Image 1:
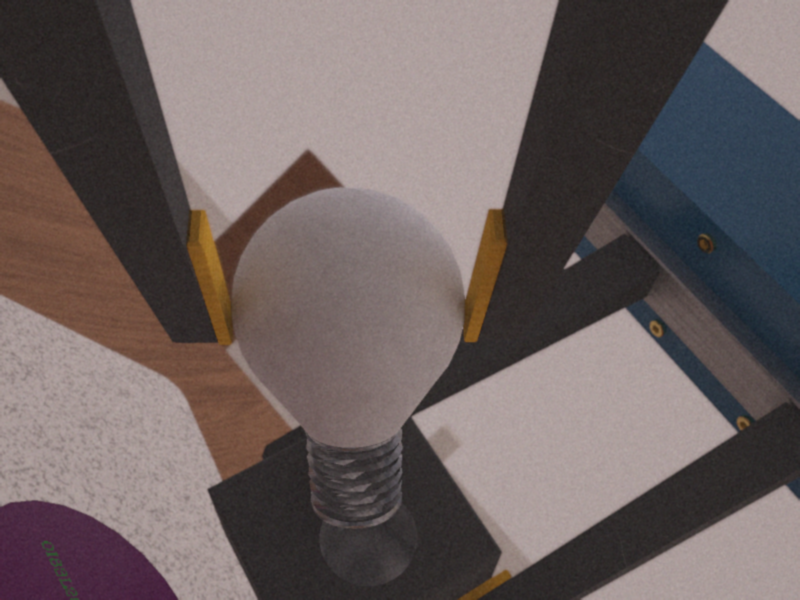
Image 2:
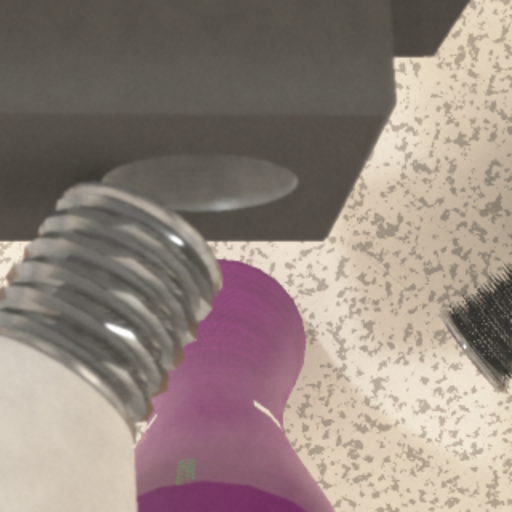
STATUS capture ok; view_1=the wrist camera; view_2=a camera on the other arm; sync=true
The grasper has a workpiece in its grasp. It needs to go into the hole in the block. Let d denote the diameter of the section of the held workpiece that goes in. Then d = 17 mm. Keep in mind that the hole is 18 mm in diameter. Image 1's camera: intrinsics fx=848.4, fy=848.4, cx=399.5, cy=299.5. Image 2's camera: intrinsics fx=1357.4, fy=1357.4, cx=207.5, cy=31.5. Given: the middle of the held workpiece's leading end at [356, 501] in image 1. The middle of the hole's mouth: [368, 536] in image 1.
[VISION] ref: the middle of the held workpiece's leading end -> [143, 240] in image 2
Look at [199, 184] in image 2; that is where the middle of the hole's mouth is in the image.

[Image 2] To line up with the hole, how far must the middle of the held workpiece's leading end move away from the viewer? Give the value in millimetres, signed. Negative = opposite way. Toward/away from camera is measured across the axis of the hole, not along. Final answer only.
1
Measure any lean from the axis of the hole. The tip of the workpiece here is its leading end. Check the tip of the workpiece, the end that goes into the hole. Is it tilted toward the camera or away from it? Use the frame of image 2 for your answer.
Away from it
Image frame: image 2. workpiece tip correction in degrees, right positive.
-28
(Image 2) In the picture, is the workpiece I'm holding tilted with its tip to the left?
No
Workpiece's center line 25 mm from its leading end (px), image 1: [352, 379]
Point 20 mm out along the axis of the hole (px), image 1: [368, 495]
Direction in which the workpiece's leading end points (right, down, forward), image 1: [0.01, 0.92, 0.39]
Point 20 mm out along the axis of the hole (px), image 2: [201, 408]
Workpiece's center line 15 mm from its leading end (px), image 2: [56, 377]
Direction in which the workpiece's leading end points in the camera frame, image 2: [0.46, -0.68, 0.58]
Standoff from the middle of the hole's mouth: 5 mm
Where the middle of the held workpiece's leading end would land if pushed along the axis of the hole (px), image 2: [144, 182]
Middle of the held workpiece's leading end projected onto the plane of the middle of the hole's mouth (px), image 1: [357, 512]
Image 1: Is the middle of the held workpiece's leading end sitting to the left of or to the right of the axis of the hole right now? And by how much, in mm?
2 mm left
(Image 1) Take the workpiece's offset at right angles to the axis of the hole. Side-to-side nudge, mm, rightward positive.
2 mm
